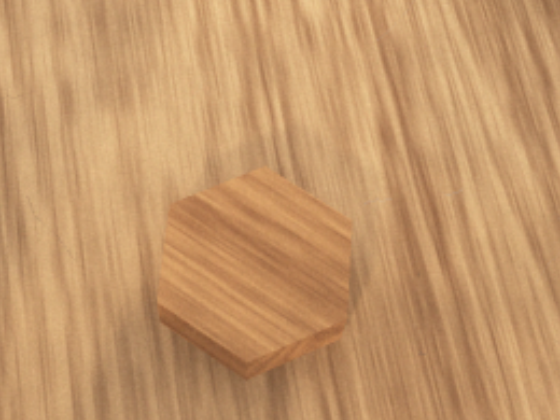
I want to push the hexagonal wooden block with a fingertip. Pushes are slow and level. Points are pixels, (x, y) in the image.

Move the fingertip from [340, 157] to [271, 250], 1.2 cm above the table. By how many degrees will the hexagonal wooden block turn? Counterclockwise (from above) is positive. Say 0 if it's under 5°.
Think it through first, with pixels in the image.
In the image, it goes mostly down.
The center of mass is at [255, 271].
The push's line passes through the center of mass.
Pushing down, through the center of mass, slides it with almost no turn.
Answer: 0
